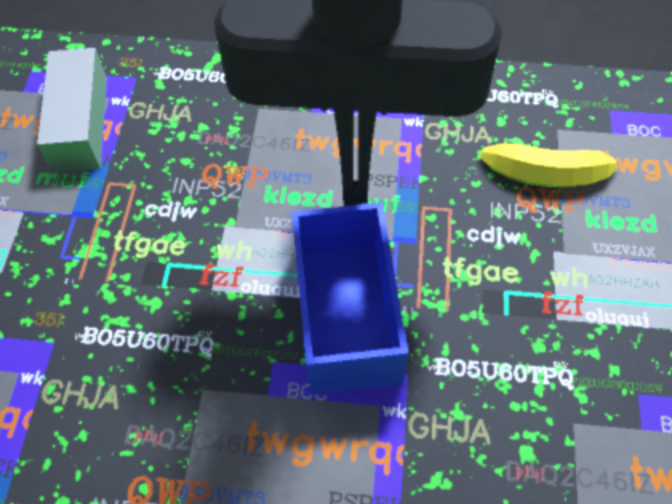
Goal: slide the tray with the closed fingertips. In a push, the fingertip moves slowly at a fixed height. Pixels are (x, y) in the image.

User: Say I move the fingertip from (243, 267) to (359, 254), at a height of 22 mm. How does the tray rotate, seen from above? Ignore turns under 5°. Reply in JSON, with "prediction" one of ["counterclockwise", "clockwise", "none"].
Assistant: {"prediction": "clockwise"}
